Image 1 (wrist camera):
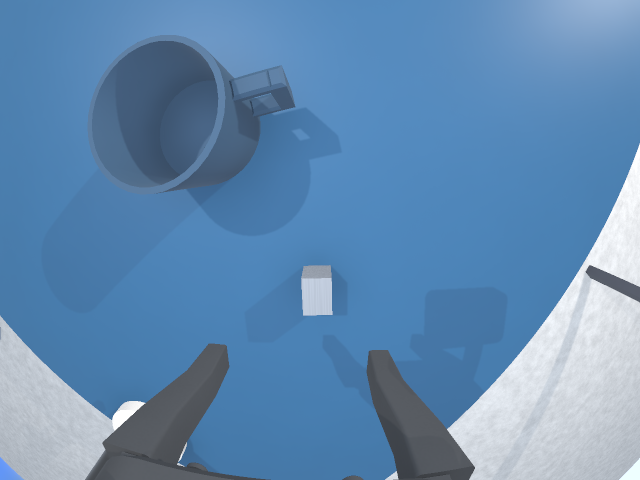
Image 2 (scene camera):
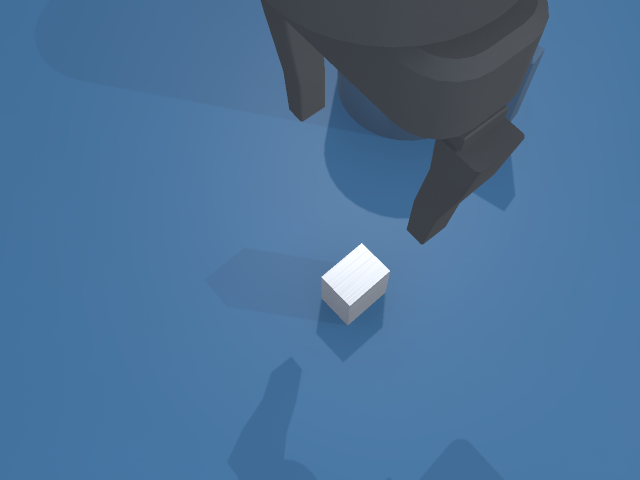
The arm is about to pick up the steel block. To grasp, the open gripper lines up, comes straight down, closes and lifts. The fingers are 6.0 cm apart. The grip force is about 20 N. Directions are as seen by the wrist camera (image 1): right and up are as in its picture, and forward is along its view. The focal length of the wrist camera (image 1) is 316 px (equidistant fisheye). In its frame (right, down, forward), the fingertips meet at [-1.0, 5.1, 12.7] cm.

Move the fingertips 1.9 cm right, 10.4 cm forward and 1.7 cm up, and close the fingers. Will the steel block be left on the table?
No
